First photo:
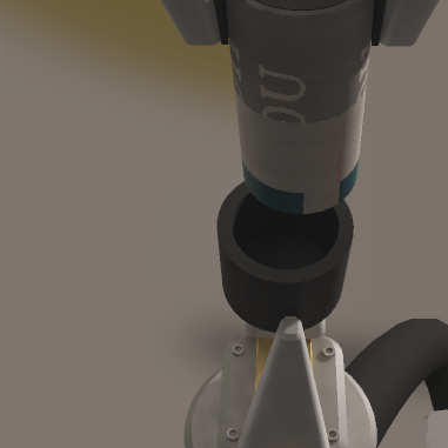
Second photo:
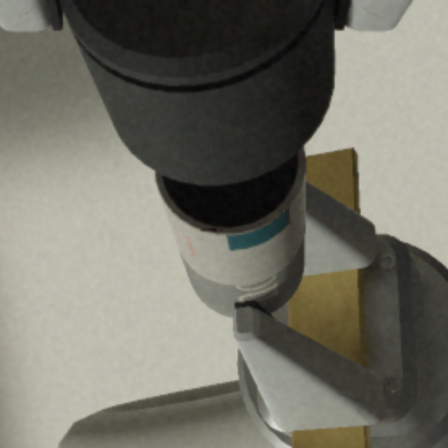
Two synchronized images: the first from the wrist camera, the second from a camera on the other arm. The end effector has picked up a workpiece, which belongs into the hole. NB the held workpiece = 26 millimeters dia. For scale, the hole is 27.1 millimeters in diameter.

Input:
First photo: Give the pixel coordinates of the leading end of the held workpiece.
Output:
[300, 170]
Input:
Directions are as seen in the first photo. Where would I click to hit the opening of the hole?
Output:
[285, 224]
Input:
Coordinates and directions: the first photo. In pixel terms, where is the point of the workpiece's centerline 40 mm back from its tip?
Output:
[300, 18]
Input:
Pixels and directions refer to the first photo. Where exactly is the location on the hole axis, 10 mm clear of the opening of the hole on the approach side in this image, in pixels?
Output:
[287, 199]
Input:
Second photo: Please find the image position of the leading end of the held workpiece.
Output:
[229, 162]
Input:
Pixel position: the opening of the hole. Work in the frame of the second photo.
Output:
[219, 80]
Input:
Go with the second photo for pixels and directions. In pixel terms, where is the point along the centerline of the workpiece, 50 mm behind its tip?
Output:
[245, 263]
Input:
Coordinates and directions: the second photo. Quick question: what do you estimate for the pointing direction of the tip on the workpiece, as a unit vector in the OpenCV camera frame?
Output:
[-0.10, -0.21, -0.97]
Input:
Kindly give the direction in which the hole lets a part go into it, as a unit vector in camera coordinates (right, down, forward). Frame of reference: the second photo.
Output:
[-0.15, -0.25, -0.96]
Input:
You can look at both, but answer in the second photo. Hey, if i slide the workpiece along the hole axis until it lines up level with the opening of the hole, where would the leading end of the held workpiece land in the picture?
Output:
[213, 97]
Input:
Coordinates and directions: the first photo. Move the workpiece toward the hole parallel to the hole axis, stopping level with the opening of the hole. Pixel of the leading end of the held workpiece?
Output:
[296, 221]
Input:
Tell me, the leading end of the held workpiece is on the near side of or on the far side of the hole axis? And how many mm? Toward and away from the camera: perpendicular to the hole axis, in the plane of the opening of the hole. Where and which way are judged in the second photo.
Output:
near side, 2.5 mm
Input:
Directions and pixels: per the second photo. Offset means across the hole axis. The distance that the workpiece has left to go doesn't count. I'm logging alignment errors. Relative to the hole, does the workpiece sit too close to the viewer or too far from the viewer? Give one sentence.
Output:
It sits too close to the viewer.
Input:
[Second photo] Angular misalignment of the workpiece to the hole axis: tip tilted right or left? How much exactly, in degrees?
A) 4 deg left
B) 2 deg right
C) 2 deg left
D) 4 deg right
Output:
B
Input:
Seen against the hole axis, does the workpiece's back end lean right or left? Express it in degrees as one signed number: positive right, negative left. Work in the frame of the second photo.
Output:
-2
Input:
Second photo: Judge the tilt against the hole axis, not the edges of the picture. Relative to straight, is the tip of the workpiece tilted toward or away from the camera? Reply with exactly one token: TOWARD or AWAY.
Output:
TOWARD
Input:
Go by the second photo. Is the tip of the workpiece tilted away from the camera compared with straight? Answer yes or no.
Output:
no
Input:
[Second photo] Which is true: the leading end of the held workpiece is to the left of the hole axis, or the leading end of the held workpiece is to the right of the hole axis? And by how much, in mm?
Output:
left, 1.3 mm
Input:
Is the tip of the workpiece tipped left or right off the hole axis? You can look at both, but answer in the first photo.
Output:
right
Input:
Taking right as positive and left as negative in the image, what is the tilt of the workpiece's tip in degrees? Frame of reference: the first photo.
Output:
3°
